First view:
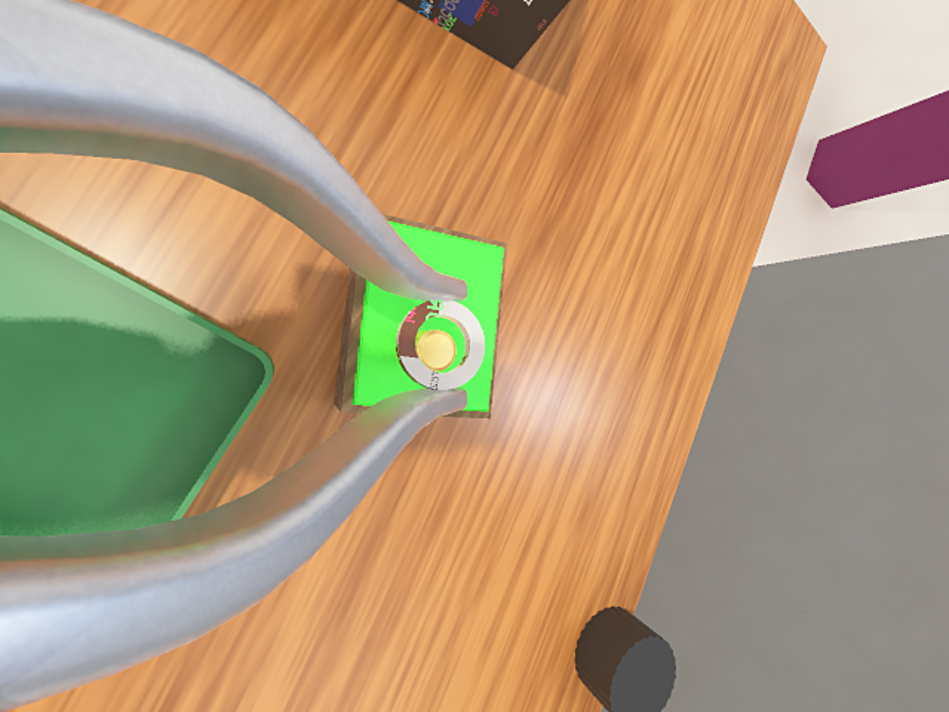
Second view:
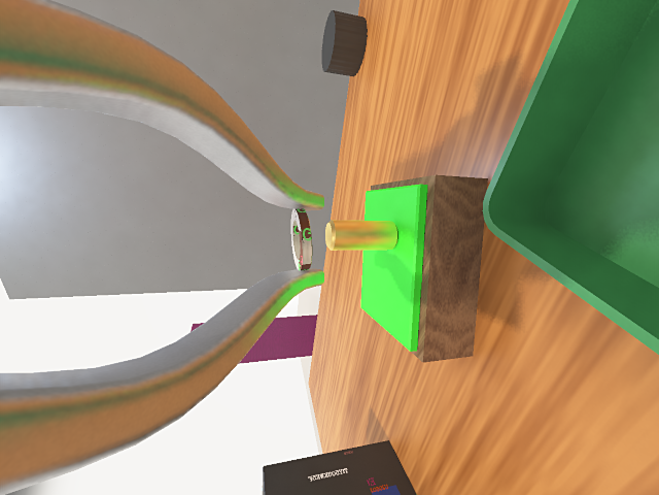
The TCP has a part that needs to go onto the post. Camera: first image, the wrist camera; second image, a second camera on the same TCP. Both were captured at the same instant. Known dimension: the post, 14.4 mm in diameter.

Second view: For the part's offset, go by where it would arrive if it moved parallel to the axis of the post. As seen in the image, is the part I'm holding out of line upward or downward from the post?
downward
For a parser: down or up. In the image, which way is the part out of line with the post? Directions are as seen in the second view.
down
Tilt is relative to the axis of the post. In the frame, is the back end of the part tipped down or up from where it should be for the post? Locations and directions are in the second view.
down
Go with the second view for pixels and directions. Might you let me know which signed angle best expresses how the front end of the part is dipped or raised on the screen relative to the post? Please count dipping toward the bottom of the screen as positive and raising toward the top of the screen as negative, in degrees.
-5°
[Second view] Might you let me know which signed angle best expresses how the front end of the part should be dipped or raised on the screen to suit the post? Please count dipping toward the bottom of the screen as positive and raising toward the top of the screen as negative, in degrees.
+5°
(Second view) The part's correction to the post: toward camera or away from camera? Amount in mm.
Away from camera, 3.6 mm.
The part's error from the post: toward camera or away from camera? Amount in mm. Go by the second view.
Toward camera, 3.6 mm.
